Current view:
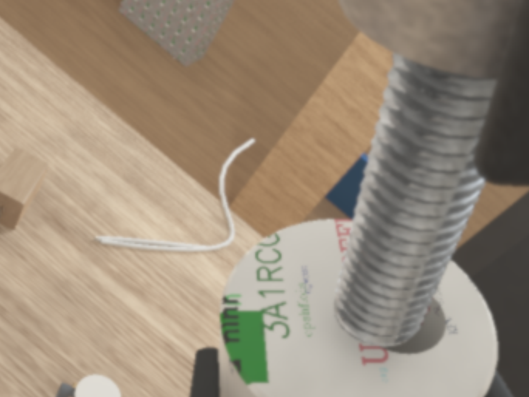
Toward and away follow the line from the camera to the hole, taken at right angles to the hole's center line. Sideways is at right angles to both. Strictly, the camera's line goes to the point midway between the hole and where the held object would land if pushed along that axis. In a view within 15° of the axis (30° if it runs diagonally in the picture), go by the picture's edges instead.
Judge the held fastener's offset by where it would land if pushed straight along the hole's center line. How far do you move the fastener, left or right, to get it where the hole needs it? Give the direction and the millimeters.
4.0 mm right
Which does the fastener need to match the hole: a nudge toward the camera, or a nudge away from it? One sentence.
It needs a nudge away from the camera.
